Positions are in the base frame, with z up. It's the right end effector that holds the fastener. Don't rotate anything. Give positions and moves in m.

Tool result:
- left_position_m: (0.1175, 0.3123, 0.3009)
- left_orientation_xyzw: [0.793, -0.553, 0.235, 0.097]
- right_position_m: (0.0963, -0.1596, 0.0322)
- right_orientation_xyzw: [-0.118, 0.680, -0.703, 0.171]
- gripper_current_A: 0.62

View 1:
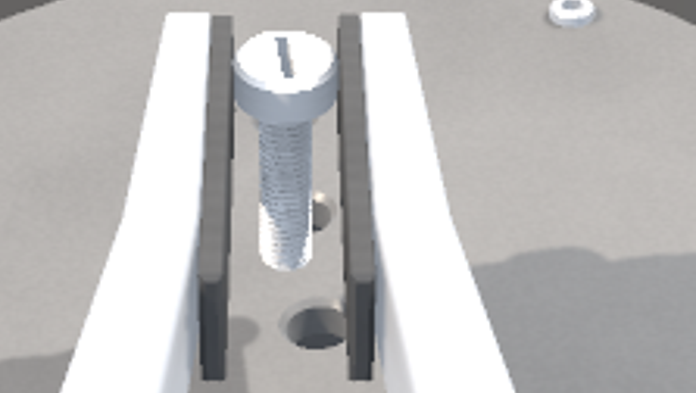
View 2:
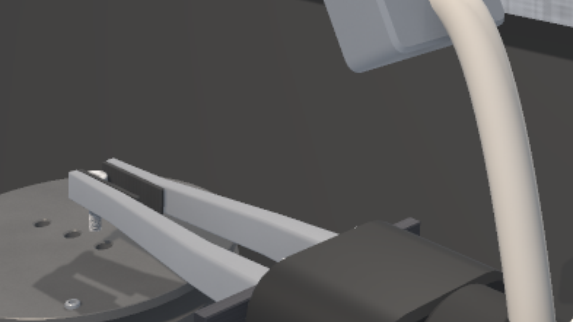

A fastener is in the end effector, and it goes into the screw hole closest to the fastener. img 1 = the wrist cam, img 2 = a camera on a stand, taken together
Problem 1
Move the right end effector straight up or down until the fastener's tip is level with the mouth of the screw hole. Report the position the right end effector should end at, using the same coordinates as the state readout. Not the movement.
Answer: (0.0963, -0.1596, 0.0246)
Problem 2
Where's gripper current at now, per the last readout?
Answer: 0.62 A
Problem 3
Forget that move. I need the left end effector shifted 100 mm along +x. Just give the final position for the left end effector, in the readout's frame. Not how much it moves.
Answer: (0.2175, 0.3123, 0.3009)
